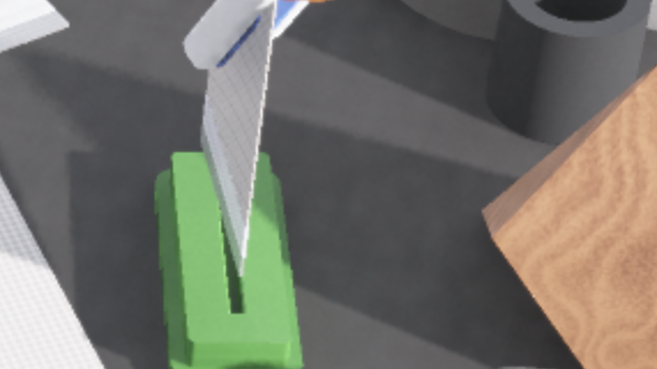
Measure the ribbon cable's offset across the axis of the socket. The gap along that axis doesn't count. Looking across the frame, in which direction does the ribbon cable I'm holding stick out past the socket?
To the left.
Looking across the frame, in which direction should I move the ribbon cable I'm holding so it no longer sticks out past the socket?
To the right.
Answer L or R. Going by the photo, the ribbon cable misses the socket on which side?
L
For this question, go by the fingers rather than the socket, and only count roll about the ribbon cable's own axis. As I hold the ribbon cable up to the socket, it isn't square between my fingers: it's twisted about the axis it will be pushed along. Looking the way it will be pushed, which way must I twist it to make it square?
Counterclockwise
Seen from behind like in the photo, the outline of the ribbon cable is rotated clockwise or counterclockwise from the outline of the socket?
counterclockwise
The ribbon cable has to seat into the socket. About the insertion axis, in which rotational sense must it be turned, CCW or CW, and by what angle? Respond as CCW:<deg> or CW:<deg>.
CW:8
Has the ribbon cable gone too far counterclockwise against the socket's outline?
Yes
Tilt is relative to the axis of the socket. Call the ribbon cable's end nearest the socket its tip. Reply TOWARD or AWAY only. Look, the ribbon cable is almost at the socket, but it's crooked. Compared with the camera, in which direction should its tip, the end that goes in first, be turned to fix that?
TOWARD
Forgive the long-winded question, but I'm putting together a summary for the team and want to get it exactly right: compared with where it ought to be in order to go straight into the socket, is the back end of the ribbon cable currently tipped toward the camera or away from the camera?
Toward
